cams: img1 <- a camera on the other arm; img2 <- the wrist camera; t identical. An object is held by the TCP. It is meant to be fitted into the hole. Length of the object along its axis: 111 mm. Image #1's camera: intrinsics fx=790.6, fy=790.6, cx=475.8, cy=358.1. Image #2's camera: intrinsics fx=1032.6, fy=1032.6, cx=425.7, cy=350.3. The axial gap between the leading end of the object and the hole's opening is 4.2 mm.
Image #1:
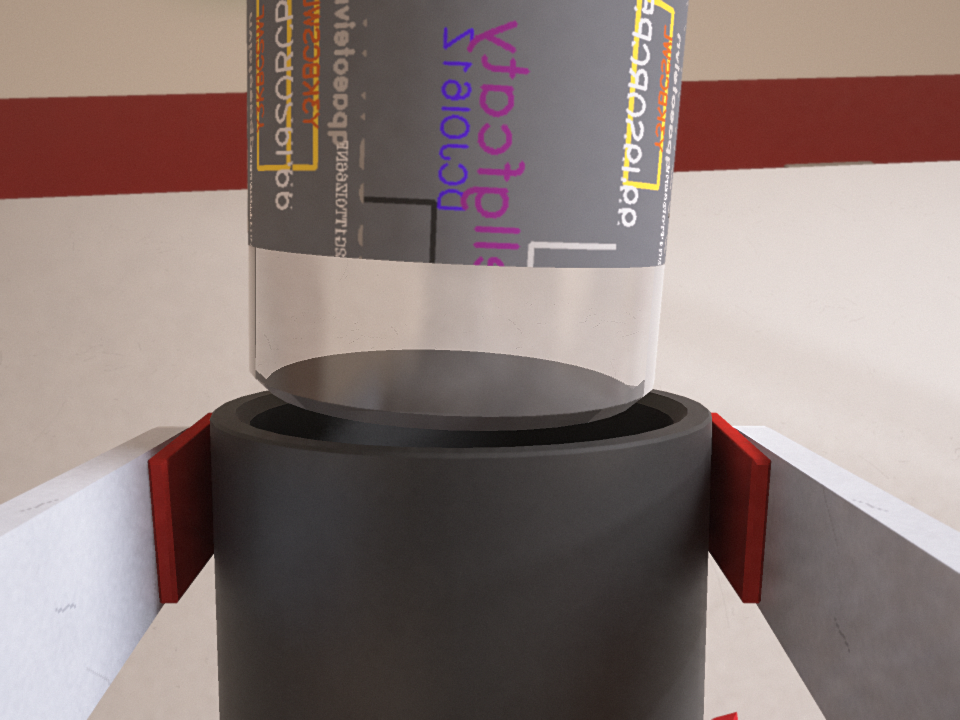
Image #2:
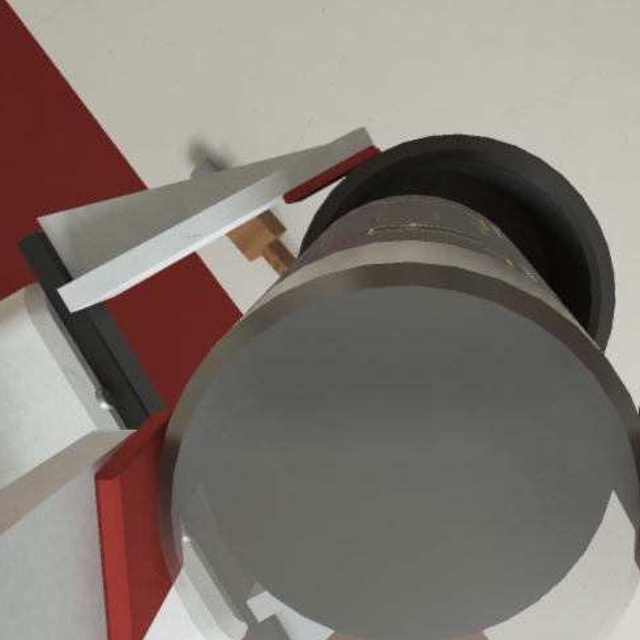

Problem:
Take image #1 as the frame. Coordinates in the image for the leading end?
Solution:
(452, 381)

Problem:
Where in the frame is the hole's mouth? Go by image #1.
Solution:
(462, 402)

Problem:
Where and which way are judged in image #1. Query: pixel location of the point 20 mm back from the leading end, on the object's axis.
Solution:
(459, 223)

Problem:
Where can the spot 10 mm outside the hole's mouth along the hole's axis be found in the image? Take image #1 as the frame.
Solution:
(462, 331)

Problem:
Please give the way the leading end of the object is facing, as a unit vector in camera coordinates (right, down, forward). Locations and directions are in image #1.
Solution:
[-0.05, 0.98, 0.18]

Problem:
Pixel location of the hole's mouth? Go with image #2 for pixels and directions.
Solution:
(455, 299)

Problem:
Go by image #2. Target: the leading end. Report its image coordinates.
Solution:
(413, 319)

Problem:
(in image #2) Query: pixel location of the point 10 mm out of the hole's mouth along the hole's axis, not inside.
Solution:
(459, 303)

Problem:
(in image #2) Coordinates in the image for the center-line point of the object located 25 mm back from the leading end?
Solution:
(412, 343)

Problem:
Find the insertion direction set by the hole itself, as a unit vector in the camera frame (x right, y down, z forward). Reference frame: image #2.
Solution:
[-0.06, -0.13, 0.99]

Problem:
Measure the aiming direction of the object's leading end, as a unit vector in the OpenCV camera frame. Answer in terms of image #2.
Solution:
[-0.01, -0.21, 0.98]

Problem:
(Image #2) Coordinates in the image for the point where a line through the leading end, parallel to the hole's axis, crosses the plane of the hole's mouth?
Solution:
(412, 317)

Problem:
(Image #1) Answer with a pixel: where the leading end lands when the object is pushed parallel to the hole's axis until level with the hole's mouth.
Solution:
(452, 413)

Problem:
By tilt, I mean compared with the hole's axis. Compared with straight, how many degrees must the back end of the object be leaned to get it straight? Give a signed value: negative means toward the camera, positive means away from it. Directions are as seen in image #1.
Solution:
+5°

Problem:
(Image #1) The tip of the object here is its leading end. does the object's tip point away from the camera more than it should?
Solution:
yes

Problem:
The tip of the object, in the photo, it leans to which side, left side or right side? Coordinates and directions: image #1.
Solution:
left

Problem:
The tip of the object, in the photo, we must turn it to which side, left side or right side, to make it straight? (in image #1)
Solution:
right

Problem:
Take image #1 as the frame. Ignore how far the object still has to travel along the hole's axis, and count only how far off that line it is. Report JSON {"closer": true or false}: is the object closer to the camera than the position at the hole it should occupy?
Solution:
{"closer": true}

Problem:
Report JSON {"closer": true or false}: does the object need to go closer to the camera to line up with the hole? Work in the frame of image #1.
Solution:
{"closer": false}

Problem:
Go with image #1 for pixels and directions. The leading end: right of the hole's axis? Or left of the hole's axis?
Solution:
left
